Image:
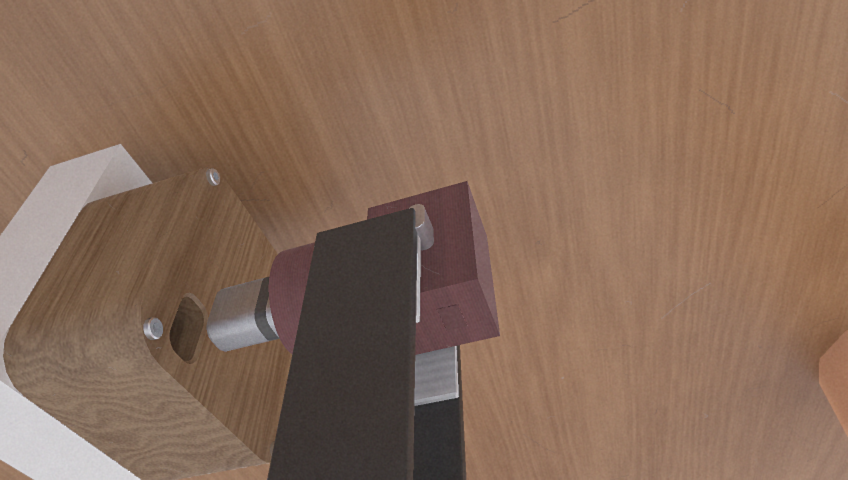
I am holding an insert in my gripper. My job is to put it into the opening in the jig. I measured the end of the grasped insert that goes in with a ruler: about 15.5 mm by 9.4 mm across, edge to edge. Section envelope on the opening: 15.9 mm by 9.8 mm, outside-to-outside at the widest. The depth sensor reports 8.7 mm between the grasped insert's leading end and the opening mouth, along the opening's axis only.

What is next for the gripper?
It's lined up and straight, so guide it straight in.

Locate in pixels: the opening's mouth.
[190, 327]

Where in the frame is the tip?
[221, 320]

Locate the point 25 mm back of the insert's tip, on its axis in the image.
[317, 296]

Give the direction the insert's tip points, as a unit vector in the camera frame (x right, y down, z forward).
[-0.95, 0.25, 0.20]

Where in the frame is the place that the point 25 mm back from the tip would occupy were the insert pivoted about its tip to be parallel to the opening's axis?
[317, 297]

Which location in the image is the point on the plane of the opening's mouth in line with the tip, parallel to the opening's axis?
[190, 327]
